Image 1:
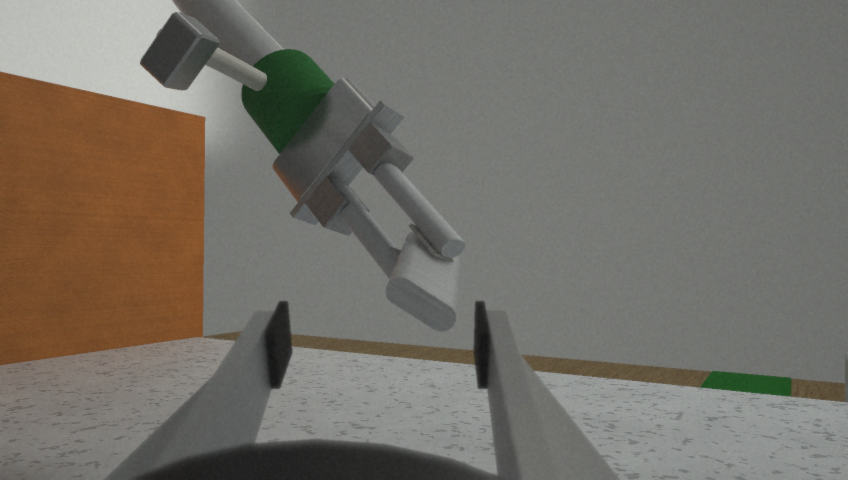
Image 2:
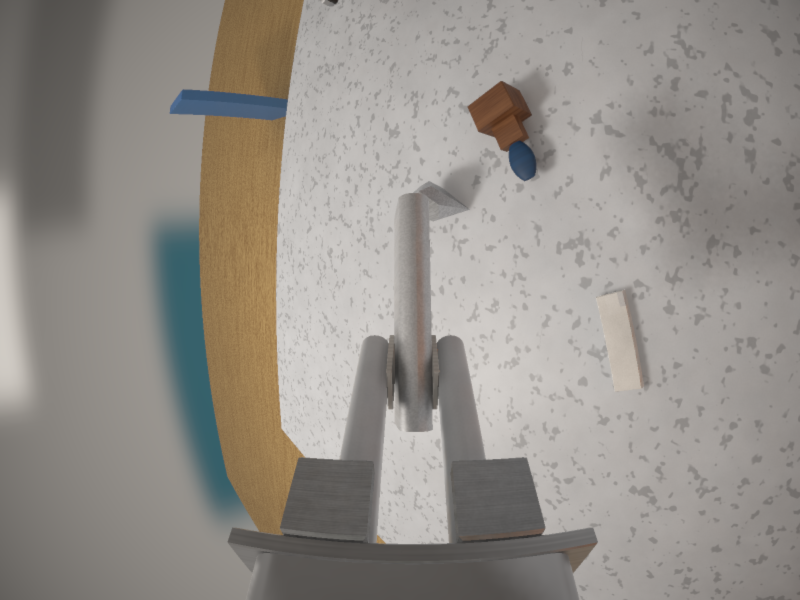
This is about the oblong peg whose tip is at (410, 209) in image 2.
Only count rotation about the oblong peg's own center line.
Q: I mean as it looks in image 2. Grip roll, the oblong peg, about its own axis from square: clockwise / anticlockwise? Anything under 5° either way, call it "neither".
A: Clockwise
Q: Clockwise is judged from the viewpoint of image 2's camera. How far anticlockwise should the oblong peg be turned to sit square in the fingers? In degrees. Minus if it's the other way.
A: 7
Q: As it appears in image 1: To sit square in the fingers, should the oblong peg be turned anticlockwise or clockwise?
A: Clockwise
